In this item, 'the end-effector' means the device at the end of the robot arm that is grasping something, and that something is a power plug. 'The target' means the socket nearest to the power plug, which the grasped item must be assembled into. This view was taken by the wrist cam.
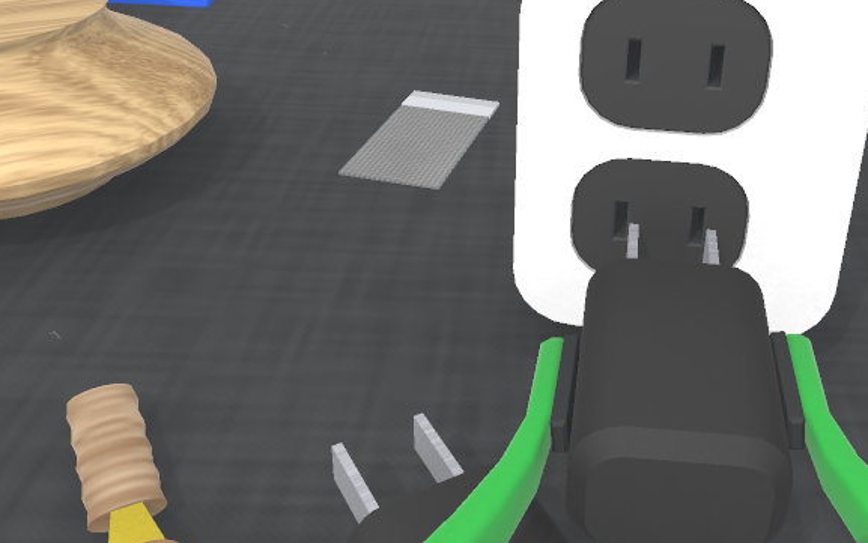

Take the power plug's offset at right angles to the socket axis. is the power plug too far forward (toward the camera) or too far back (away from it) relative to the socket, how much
too far back, 3 mm
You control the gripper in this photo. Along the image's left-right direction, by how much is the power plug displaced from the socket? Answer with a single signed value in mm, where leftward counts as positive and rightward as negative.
-2 mm
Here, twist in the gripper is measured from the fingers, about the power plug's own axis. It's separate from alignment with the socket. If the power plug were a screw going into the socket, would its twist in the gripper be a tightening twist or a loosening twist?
It would be a tightening twist of 7 degrees.
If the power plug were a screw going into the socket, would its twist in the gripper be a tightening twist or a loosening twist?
It would be a tightening twist of 7 degrees.
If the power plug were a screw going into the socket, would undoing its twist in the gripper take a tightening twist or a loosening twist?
It would take a loosening twist of 7 degrees.
